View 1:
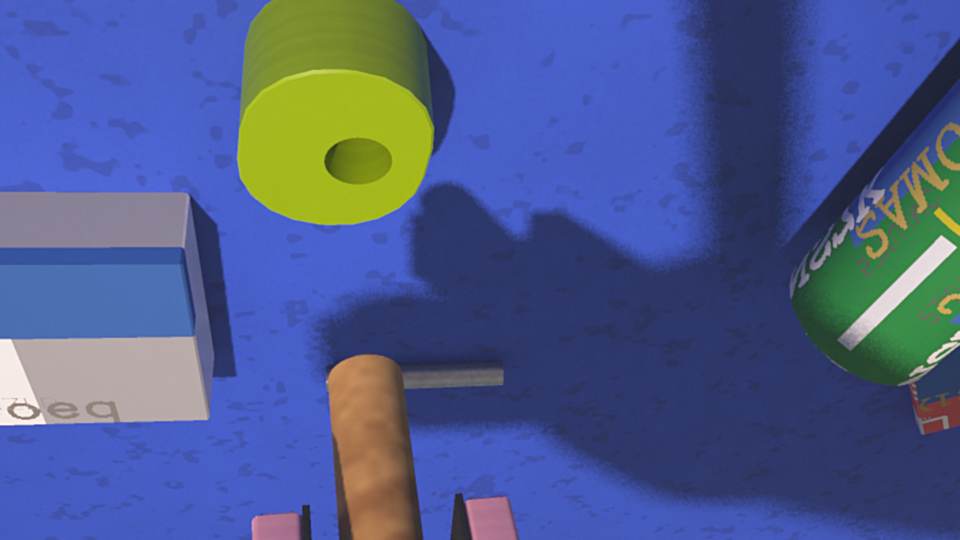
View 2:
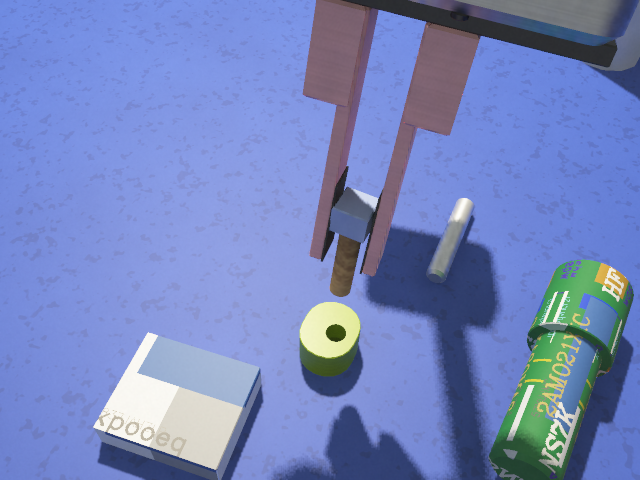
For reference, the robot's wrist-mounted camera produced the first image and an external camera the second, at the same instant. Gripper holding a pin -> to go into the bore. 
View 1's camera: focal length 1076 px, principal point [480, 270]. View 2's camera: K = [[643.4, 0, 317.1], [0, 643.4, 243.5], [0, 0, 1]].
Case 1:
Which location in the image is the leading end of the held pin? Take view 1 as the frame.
[364, 371]
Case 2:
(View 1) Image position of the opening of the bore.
[358, 161]
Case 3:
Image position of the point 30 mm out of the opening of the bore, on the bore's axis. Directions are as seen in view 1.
[364, 344]
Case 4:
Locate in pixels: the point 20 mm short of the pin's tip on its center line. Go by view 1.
[379, 521]
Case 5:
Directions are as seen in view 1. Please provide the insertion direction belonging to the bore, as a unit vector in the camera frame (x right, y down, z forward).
[-0.09, -0.79, 0.61]
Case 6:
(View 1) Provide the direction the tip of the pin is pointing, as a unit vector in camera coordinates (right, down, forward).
[-0.15, -0.73, 0.67]
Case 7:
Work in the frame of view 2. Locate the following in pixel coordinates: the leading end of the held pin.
[339, 290]
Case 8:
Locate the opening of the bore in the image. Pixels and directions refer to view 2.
[335, 332]
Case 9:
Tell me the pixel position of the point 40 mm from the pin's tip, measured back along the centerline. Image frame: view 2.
[353, 220]
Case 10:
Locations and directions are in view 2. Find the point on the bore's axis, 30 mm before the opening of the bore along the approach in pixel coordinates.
[339, 295]
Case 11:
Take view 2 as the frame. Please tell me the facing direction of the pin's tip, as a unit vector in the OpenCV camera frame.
[-0.10, 0.68, 0.72]
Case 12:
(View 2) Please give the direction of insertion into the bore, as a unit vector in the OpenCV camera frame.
[-0.03, 0.63, 0.78]
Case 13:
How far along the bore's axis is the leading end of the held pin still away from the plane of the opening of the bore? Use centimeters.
3.38 cm
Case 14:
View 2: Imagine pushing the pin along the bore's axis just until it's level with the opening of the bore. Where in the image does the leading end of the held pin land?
[335, 333]
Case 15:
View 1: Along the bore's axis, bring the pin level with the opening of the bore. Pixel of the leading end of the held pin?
[358, 162]
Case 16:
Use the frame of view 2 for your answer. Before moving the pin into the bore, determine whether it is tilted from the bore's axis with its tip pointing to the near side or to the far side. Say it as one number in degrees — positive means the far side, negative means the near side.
-5
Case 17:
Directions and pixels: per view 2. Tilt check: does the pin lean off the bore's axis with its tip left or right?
left
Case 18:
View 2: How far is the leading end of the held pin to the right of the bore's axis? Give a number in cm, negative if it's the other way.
0.00
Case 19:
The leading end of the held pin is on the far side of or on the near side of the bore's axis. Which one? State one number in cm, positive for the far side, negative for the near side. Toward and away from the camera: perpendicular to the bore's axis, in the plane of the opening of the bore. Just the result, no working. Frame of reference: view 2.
-0.02
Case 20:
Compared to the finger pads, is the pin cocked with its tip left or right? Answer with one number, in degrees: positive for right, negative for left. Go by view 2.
0
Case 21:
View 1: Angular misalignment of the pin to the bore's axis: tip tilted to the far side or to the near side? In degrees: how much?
far side, 5°
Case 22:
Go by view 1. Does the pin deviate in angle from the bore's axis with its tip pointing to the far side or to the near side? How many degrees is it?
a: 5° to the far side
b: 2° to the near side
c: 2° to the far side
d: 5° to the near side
a
